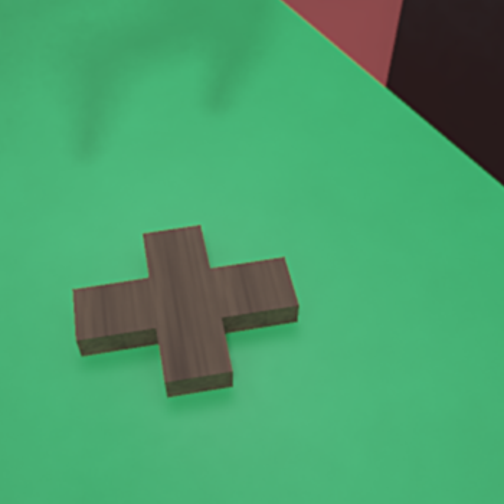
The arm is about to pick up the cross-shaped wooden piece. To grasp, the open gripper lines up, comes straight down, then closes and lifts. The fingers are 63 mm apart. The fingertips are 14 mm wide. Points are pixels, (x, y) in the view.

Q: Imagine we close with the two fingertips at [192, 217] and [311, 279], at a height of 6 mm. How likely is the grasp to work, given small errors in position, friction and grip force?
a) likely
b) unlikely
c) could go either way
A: b
